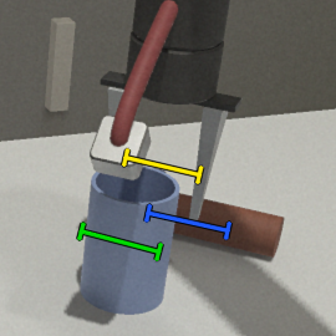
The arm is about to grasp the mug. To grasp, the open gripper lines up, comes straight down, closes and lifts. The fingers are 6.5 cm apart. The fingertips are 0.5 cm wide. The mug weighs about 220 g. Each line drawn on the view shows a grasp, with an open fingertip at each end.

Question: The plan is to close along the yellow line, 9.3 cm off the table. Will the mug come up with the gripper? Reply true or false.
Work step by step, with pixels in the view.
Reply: Open fingertips: (125, 157) and (199, 174)
Way in: clear.
Between the pads: nothing. They close 0.3 cm short of it.
Answer: false
